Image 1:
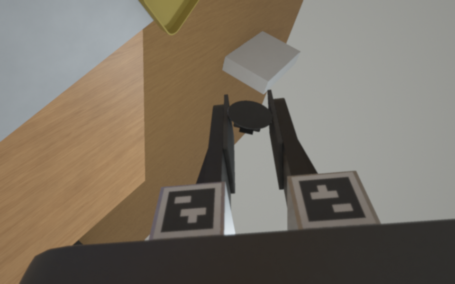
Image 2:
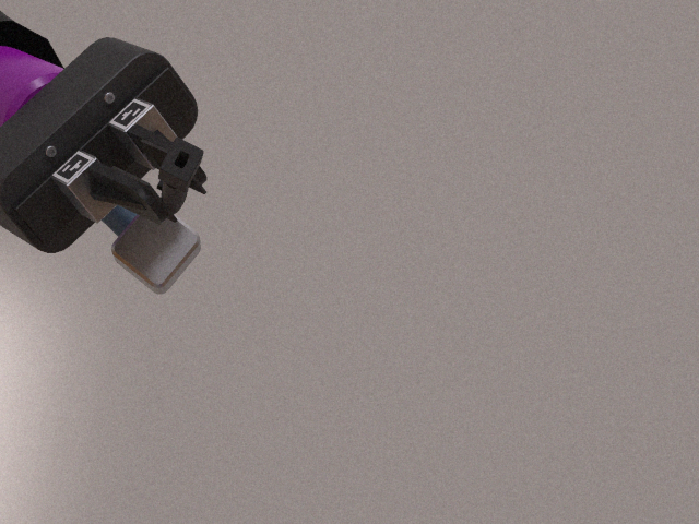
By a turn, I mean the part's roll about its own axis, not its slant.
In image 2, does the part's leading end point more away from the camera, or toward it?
toward
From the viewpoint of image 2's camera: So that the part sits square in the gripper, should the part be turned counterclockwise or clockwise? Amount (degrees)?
clockwise, 18°
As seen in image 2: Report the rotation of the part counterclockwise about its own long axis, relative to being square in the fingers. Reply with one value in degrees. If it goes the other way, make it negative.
18
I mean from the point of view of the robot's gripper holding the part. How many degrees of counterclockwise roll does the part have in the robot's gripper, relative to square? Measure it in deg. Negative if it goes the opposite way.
-18
